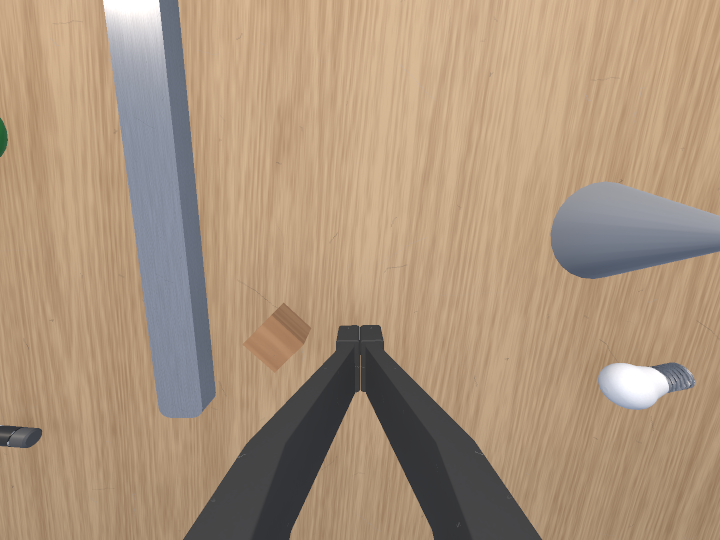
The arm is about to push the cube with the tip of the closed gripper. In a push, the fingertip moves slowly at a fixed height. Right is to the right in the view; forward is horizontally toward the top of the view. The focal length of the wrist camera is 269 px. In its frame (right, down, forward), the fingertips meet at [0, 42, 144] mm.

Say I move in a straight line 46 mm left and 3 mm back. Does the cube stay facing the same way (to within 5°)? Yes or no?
No

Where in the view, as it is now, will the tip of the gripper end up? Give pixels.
[274, 354]

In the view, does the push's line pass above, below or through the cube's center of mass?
Below it
